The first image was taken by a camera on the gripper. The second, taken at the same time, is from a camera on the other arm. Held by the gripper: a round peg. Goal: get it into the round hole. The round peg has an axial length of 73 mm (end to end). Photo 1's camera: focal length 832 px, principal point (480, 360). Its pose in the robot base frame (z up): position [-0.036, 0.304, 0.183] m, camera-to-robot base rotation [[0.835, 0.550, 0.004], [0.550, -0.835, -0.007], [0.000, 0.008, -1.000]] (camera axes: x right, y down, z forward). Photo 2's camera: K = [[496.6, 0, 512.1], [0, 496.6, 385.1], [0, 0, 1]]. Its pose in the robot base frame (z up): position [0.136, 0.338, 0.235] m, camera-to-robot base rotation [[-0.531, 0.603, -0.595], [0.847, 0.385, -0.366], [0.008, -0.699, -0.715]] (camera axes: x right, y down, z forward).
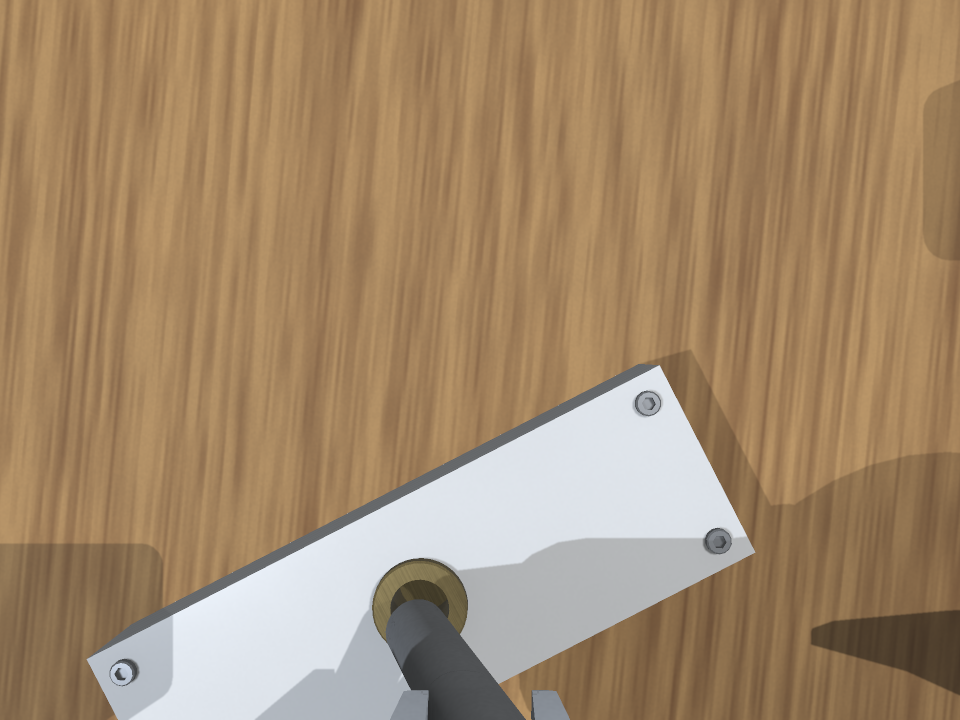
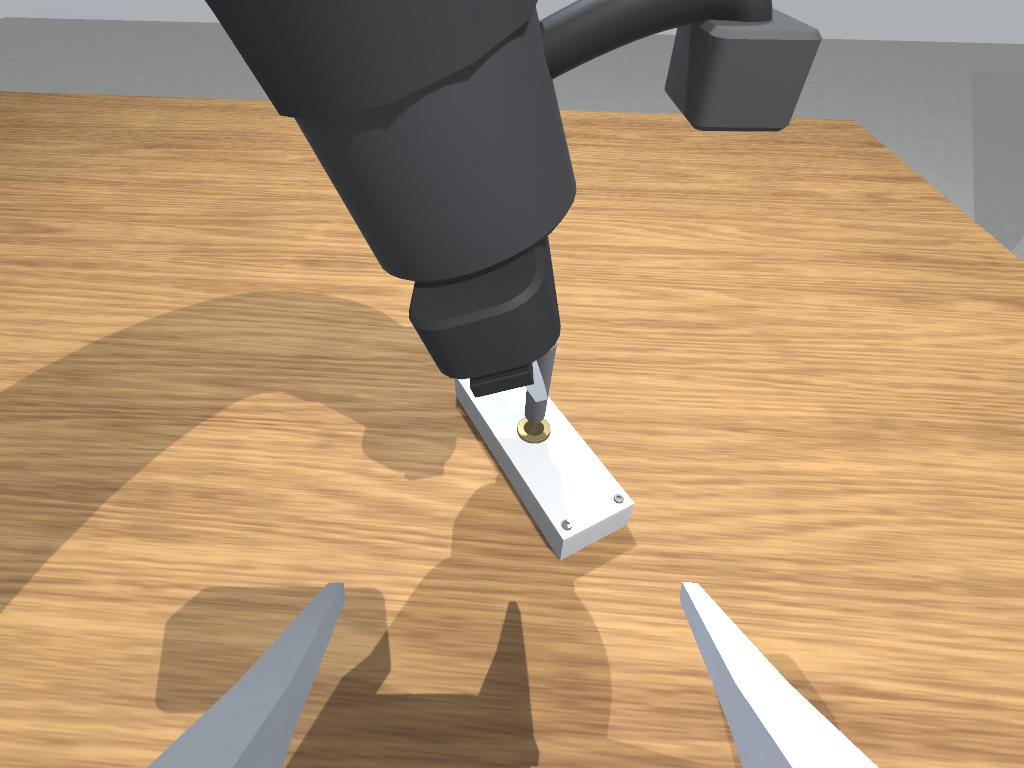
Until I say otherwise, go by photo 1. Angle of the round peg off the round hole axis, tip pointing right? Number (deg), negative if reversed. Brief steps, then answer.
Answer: Tip at (414, 627)
30 mm back along its center line: (456, 693)
If it were straight, that would be at (398, 696)
The difference has a component of 56.3 px right
At about 6.95 px/mm, that's 56.3 / 6.95 = 8.1 mm
Its rear end leans asin(8.1 / 30) = 16° that way, so its tip points left
So: -16
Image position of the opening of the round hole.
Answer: (419, 609)
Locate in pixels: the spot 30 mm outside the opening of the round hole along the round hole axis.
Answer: (405, 668)
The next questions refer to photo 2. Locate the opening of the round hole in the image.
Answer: (533, 427)
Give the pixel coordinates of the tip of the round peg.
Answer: (534, 414)
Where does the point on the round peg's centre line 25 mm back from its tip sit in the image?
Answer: (537, 393)
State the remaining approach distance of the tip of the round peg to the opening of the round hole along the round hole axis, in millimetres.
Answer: 10.9 mm
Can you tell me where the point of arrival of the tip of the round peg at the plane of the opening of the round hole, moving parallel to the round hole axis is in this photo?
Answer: (533, 427)
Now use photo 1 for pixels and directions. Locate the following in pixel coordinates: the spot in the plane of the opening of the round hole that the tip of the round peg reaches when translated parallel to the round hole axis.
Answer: (419, 609)
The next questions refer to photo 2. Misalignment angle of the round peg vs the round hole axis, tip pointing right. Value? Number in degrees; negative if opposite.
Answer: -1
